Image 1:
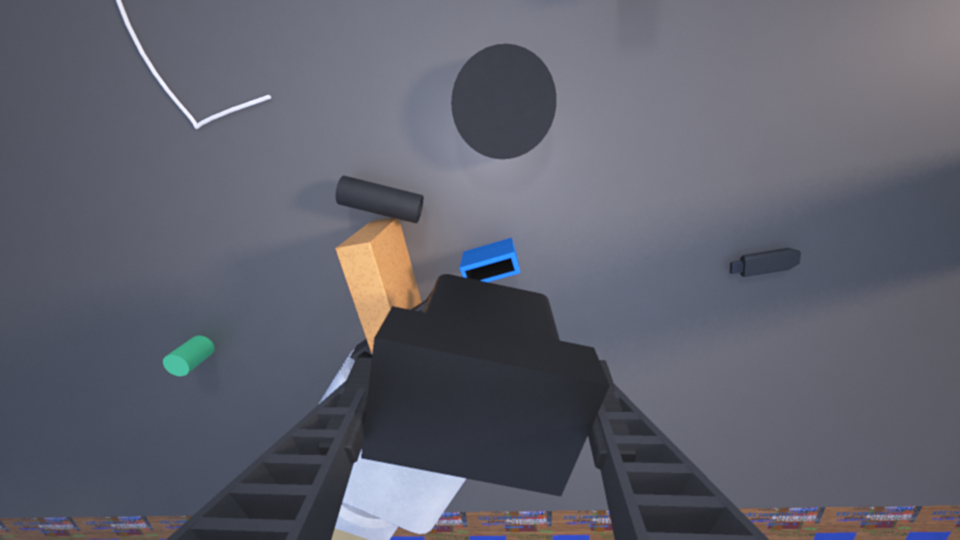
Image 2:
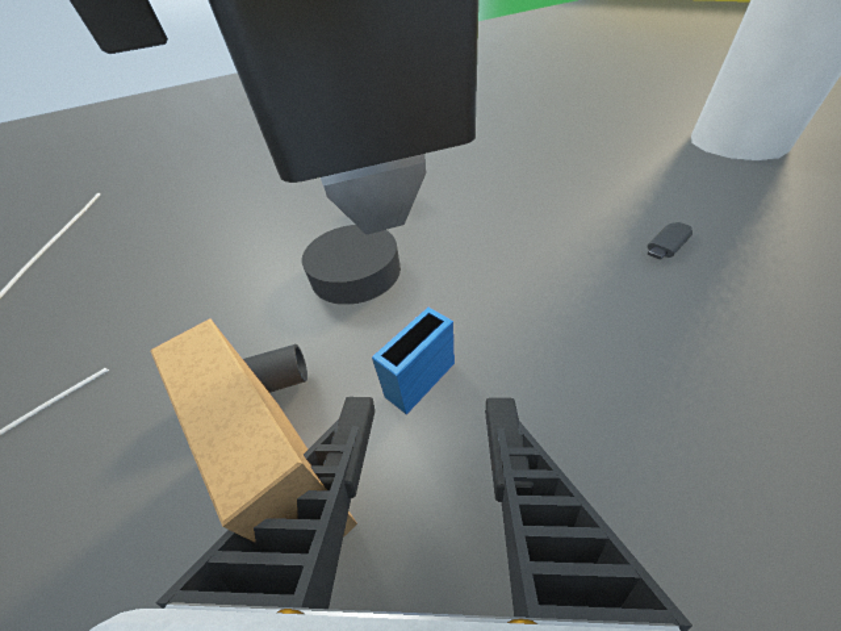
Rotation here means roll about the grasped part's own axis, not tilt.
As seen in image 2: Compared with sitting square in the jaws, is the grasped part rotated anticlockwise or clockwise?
Clockwise

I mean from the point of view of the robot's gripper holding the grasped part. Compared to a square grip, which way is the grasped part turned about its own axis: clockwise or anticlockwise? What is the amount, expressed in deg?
Clockwise, 13 deg

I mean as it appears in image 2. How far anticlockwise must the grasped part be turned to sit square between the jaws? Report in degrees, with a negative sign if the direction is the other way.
13
